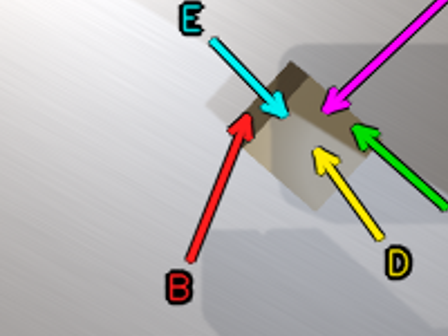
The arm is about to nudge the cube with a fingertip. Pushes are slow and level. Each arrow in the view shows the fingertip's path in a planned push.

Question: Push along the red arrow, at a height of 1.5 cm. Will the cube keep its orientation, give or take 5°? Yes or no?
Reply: No
